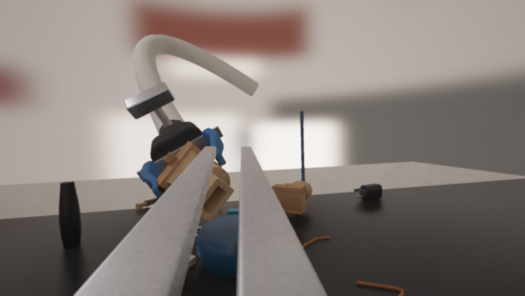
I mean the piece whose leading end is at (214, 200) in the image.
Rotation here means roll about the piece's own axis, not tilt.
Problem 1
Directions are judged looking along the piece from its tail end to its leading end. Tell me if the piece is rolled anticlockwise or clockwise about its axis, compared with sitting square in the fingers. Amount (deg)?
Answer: clockwise, 19.8°
